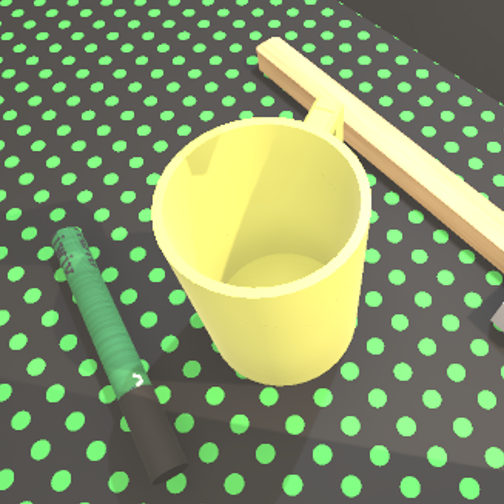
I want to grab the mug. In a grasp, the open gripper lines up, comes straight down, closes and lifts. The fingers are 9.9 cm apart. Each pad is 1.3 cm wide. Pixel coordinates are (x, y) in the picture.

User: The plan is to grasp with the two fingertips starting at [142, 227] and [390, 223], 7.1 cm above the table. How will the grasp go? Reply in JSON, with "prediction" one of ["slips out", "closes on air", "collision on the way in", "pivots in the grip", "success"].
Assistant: {"prediction": "success"}
